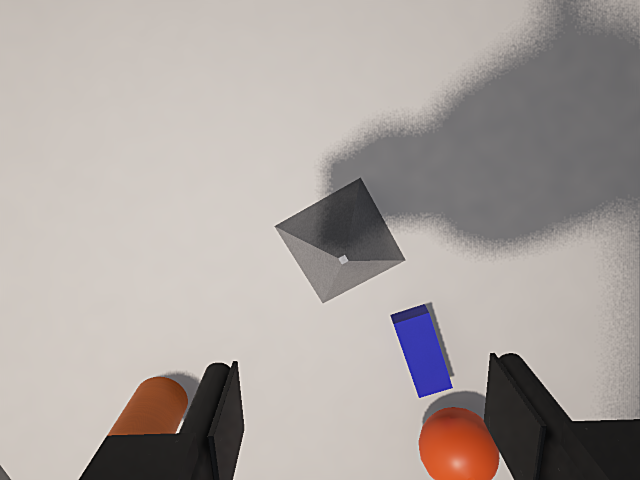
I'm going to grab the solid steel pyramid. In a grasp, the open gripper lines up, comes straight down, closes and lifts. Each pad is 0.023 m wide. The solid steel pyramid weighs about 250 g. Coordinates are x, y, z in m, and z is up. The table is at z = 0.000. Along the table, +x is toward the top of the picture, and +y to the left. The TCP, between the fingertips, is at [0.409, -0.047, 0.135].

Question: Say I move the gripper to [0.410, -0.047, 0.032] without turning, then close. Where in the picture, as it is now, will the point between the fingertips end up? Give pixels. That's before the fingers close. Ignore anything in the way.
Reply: [344, 262]

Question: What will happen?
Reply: The fingers miss it, and close on air.

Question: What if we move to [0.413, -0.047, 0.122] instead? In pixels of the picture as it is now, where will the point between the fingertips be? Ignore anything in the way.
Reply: [360, 355]

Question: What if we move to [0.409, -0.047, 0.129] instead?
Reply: [362, 379]

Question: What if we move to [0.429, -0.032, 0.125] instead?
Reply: [312, 313]

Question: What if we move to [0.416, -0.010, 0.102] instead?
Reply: [252, 316]

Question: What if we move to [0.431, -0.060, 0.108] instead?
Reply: [399, 283]

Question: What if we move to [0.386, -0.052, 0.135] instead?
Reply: [379, 456]
